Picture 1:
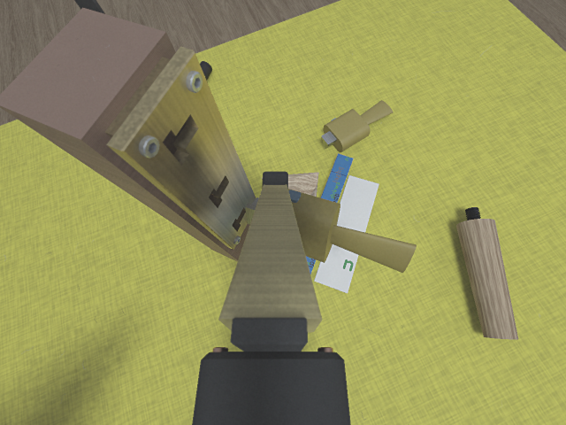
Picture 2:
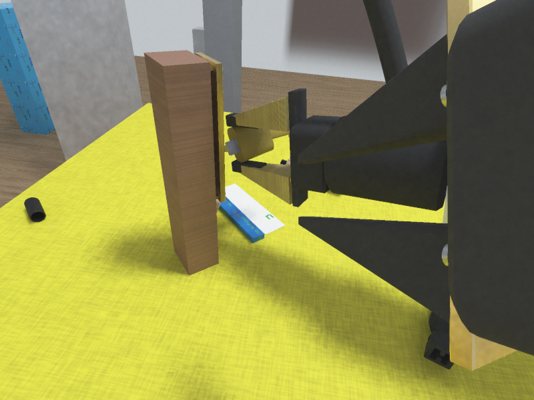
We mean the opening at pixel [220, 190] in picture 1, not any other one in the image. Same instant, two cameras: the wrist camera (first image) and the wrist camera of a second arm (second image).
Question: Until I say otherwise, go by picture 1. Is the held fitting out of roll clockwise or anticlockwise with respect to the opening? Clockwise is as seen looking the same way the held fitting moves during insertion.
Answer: clockwise
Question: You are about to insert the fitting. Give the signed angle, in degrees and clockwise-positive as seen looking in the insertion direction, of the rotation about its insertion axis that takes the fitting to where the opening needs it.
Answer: -24.9°
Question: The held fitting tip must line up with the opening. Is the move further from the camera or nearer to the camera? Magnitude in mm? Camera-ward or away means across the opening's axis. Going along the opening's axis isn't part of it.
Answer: nearer, 18.2 mm
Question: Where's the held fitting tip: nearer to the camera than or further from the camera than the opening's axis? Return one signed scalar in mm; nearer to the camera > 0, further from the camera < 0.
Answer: -18.2
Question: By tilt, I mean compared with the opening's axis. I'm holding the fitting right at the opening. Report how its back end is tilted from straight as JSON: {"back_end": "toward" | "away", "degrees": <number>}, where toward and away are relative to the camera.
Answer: {"back_end": "toward", "degrees": 6.1}
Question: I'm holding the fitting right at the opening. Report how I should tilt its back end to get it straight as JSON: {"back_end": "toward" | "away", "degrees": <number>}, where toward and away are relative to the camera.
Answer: {"back_end": "away", "degrees": 6.1}
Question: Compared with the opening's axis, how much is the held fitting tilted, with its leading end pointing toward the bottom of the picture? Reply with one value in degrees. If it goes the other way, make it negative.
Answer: 4.3
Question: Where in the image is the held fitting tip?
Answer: (251, 208)
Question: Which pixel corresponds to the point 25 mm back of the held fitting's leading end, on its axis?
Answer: (297, 223)
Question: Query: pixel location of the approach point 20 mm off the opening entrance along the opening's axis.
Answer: (260, 207)
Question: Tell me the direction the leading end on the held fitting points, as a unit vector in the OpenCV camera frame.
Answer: [-0.91, -0.29, 0.30]
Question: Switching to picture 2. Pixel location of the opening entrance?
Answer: (215, 132)
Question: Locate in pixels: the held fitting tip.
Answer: (225, 149)
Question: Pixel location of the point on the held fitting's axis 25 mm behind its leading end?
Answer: (250, 139)
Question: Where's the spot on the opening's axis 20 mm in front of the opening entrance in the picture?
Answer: (237, 128)
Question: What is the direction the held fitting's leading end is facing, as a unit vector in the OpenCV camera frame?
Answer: [-0.80, 0.40, -0.44]
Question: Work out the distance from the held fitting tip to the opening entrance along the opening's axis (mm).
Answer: 10.5 mm
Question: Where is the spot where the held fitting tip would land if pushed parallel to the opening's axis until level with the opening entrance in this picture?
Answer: (214, 151)
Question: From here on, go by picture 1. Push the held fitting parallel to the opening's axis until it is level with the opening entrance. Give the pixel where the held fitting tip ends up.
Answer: (233, 200)
